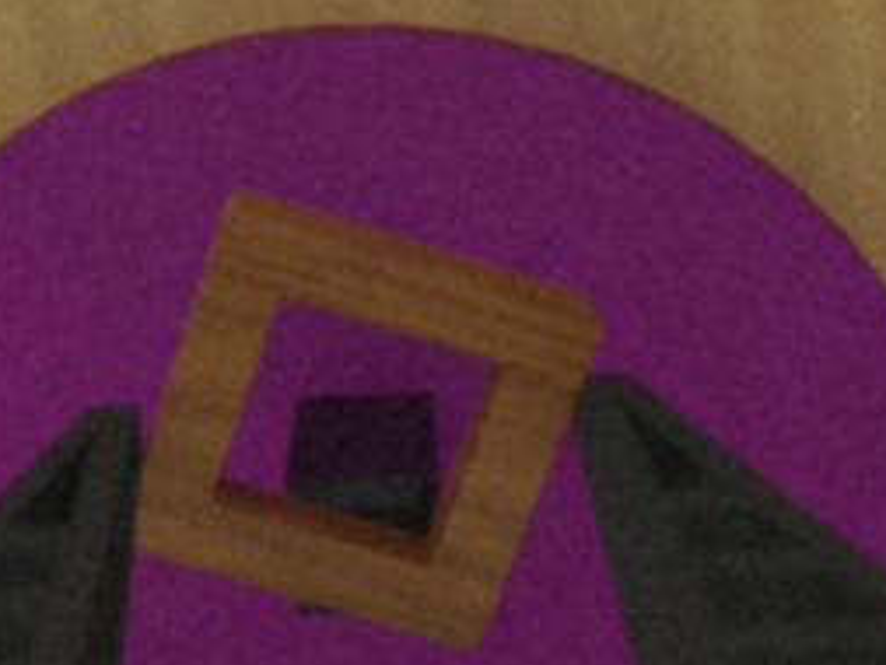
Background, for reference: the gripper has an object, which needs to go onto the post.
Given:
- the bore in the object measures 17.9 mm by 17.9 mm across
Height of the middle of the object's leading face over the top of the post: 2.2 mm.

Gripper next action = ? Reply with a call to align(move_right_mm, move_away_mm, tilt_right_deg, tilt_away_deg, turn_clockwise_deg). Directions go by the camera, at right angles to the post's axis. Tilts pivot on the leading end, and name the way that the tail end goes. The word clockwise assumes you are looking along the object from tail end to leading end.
align(1.7, 13.6, -4, -2, -22)
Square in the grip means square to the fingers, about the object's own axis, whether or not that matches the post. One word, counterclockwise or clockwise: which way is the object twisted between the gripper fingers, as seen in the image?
clockwise
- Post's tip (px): (362, 555)
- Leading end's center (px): (353, 407)
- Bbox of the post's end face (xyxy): [305, 504, 419, 605]
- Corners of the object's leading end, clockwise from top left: (230, 183), (597, 294), (470, 619), (122, 514)
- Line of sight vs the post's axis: 24.9 degrees
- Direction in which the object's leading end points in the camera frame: [0.08, -0.29, 0.95]
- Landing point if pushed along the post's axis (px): (354, 396)
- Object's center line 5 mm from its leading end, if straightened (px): (351, 430)
